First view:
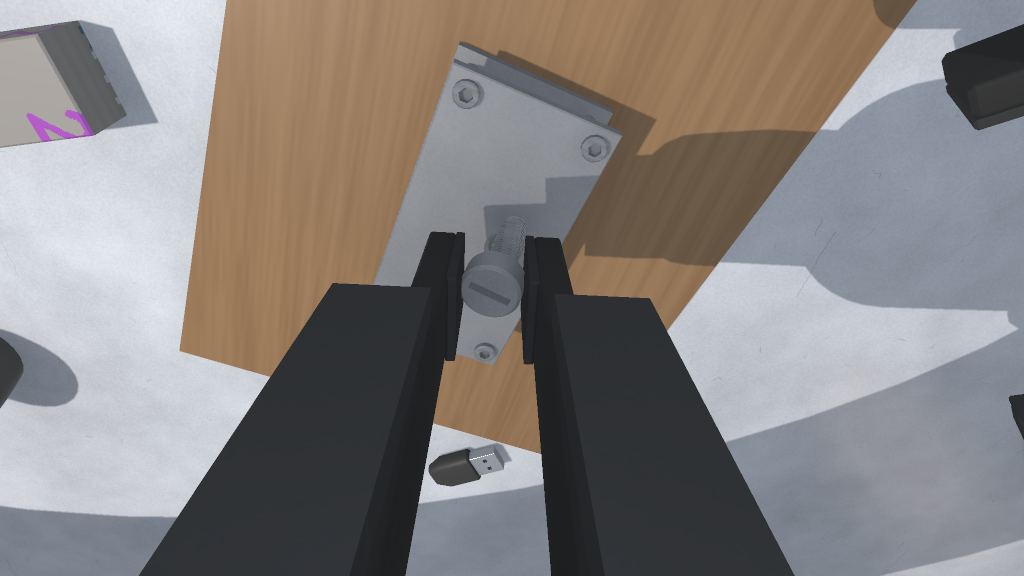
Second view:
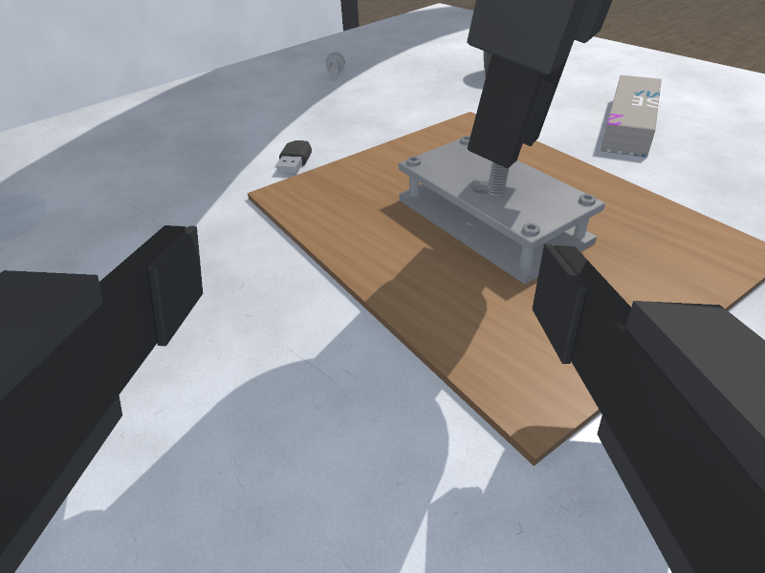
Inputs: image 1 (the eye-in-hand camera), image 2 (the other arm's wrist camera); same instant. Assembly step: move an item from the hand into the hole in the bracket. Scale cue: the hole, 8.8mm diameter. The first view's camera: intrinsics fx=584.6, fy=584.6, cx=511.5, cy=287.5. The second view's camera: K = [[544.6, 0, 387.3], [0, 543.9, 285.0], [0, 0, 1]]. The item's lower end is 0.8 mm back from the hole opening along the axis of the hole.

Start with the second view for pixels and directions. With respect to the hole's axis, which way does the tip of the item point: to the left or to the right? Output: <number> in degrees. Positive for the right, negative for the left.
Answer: -4
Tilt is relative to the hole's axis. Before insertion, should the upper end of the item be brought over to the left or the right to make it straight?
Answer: left
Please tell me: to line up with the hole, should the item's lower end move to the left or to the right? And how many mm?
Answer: 6.0 mm left
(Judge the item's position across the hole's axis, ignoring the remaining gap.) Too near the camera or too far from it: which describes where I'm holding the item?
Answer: Too near the camera.
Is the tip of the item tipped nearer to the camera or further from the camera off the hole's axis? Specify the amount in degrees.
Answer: 10 deg nearer
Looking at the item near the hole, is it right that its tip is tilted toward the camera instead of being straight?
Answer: Yes
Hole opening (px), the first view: [503, 249]
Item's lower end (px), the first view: [514, 227]
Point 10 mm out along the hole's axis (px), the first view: [502, 268]
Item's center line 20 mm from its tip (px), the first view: [500, 265]
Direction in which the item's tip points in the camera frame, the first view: [0.19, -0.56, 0.81]
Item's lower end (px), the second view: [495, 192]
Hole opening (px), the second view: [482, 187]
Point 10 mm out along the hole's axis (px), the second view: [484, 167]
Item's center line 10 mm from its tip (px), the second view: [499, 171]
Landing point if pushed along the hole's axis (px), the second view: [495, 194]
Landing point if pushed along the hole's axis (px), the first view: [514, 226]
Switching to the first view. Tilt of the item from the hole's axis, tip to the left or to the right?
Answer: Right
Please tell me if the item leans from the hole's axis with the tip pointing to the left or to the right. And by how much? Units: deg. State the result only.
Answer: 11 deg right
